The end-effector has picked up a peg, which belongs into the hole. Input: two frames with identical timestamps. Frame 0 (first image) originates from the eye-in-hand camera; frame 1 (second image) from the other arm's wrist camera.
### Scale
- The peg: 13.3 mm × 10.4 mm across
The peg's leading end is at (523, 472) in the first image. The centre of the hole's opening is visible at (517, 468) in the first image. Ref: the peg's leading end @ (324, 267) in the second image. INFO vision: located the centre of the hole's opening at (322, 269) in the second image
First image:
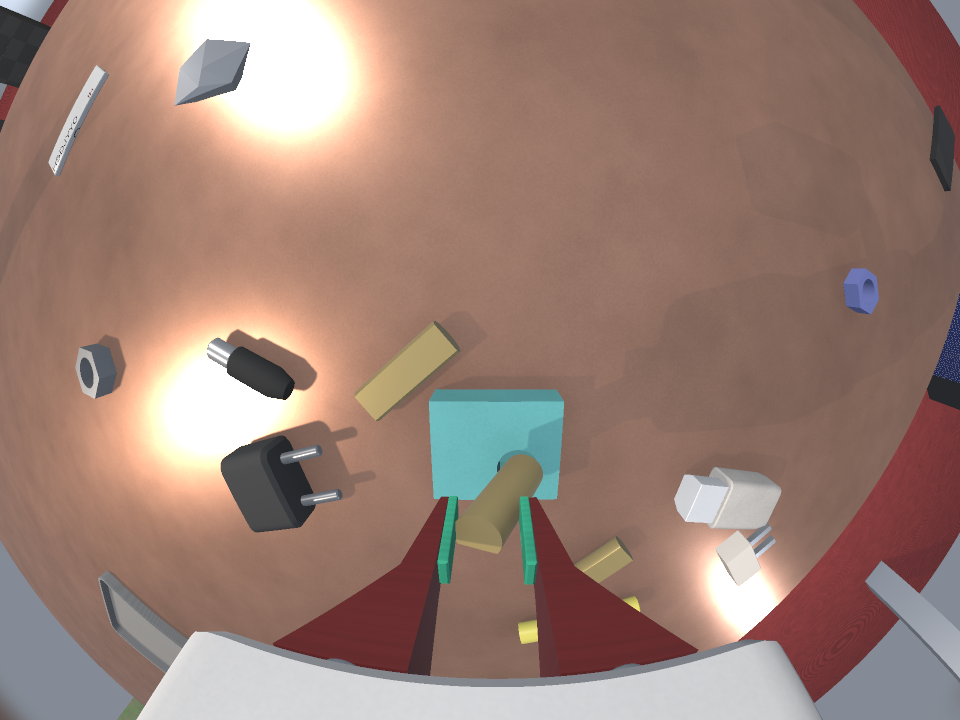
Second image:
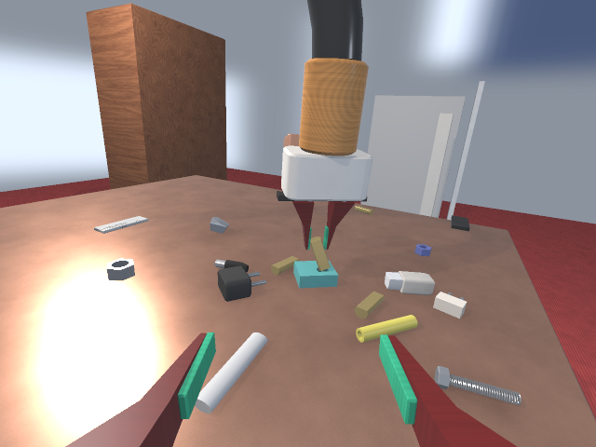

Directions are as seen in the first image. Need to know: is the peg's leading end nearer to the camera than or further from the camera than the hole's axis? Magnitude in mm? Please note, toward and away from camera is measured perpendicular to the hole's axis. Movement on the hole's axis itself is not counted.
0.5 mm further
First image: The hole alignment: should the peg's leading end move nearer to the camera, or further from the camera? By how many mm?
0.5 mm nearer
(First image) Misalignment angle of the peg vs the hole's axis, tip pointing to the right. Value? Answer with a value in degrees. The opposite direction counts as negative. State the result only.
21.7
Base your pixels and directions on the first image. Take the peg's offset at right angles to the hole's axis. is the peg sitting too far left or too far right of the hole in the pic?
too far right
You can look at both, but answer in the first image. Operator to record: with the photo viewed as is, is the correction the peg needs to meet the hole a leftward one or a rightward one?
Leftward
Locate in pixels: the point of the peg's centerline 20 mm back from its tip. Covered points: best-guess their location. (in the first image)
(502, 503)
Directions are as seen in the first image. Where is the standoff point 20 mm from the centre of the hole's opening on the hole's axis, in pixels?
(521, 499)
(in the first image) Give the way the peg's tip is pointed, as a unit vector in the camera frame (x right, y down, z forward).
[0.40, -0.18, 0.90]
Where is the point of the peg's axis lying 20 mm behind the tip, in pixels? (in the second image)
(319, 253)
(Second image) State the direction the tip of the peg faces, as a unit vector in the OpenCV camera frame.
[0.32, 0.87, 0.37]
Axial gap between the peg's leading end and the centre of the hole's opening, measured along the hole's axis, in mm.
2.6 mm
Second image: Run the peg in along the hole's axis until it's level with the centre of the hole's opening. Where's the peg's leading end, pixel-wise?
(324, 269)
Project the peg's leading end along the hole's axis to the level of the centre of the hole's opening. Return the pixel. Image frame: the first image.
(522, 468)
